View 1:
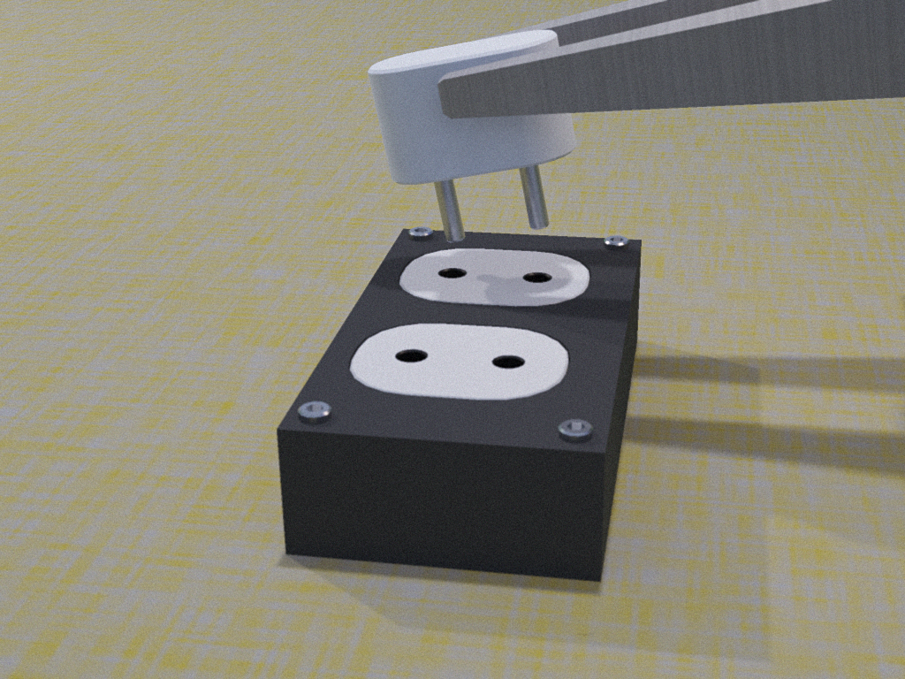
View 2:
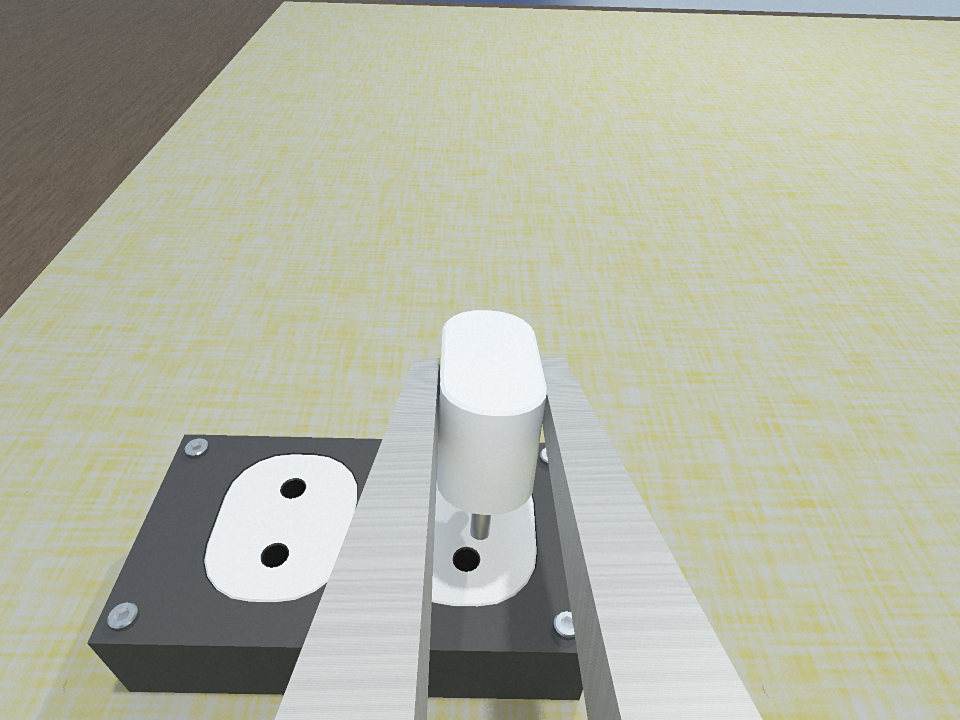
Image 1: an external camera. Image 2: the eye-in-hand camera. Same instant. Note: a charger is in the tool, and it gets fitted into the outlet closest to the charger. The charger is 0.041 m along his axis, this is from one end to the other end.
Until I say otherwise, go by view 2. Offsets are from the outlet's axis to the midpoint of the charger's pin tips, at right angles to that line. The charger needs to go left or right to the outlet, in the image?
Left
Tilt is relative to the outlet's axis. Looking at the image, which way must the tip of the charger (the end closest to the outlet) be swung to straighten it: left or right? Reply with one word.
right
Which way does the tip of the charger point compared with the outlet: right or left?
Left
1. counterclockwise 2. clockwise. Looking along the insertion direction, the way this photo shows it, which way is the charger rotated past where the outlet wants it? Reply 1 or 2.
1
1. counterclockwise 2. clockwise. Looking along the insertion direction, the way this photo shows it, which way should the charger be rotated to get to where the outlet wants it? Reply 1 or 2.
2
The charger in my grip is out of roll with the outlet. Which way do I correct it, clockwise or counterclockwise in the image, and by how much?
Clockwise, by 2°.
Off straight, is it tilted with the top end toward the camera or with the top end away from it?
Top away
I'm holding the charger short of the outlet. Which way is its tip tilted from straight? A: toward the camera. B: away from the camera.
A
